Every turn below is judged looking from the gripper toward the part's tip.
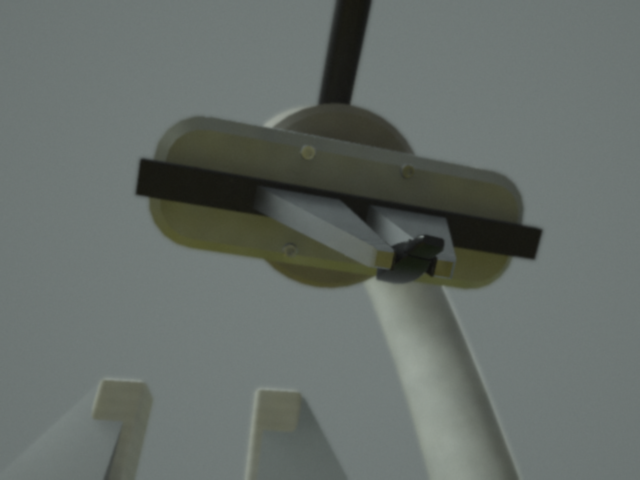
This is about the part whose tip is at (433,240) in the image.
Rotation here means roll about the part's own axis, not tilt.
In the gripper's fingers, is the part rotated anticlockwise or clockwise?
anticlockwise
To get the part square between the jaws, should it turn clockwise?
yes
